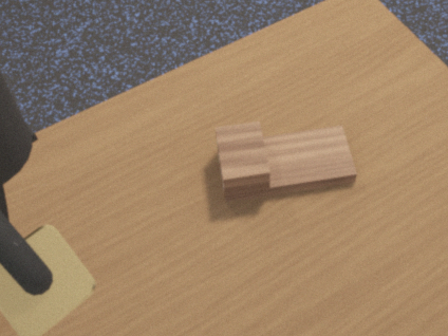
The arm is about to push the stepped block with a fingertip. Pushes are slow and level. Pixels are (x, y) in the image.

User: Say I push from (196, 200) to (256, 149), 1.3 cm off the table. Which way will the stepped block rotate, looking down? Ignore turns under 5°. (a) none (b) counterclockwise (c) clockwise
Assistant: c
